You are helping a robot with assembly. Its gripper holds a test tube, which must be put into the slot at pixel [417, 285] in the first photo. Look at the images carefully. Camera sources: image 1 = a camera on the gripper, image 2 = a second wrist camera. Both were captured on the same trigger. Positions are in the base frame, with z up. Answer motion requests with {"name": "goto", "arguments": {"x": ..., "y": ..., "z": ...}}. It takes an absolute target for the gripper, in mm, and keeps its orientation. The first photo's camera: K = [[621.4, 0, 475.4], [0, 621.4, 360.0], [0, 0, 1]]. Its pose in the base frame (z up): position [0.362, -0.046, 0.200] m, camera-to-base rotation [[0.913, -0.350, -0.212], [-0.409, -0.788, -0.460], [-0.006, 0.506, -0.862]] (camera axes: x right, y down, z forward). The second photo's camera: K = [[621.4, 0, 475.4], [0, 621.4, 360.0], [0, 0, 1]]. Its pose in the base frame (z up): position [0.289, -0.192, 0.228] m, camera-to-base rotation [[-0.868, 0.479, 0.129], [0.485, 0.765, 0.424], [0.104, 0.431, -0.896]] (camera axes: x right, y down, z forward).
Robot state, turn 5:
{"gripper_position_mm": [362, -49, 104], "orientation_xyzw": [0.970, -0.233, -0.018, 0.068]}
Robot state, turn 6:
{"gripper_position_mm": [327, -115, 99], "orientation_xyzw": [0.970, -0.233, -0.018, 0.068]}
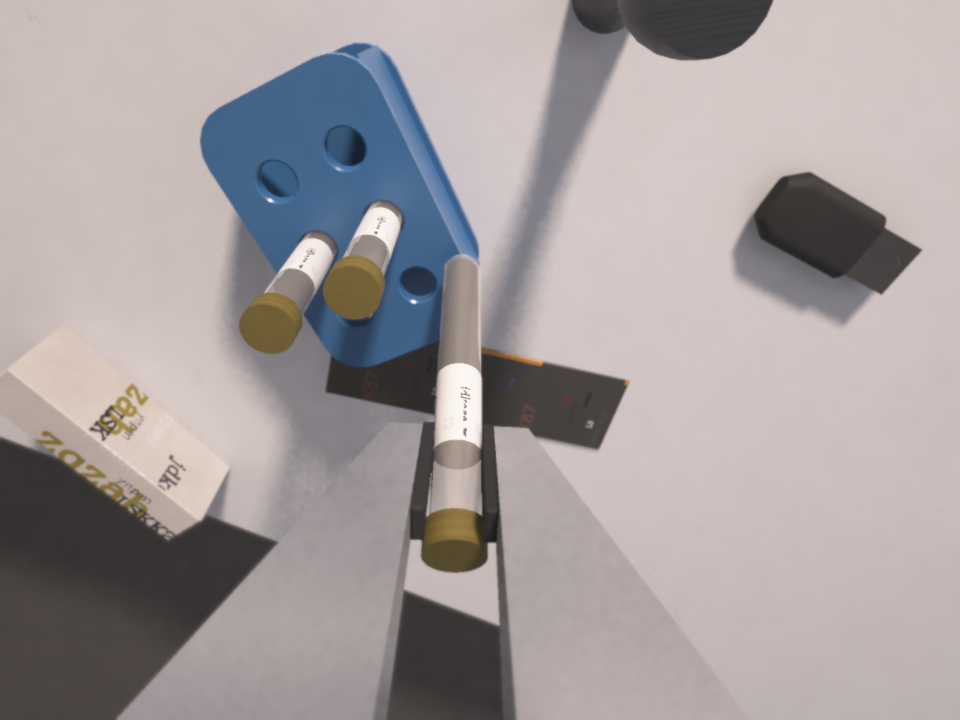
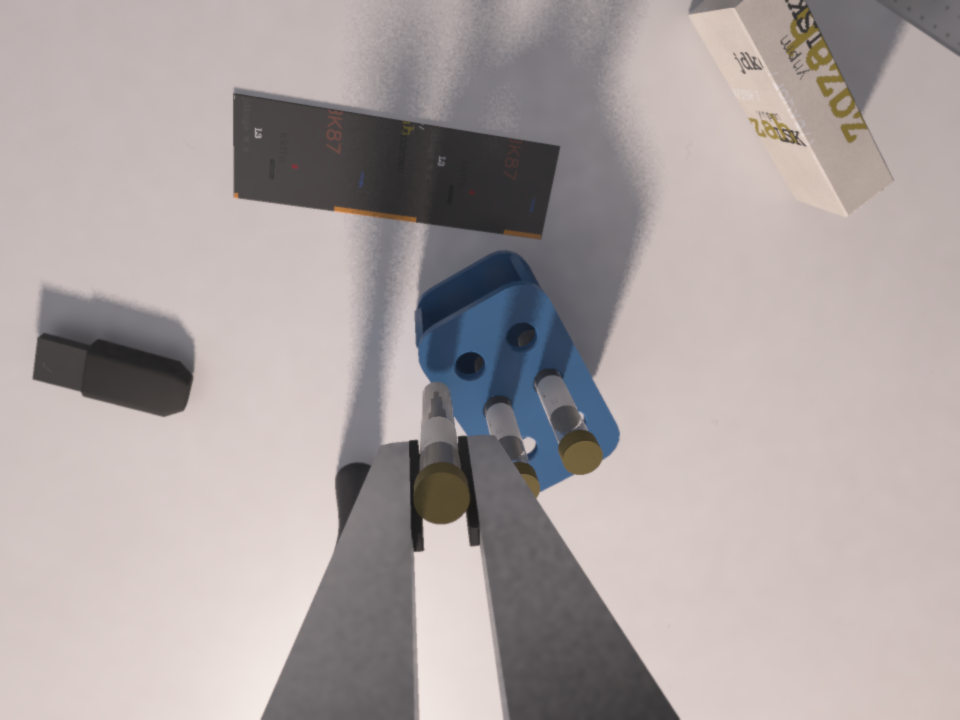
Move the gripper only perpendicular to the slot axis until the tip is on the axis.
{"name": "goto", "arguments": {"x": 313, "y": -116, "z": 99}}

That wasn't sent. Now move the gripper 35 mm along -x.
{"name": "goto", "arguments": {"x": 292, "y": -115, "z": 99}}
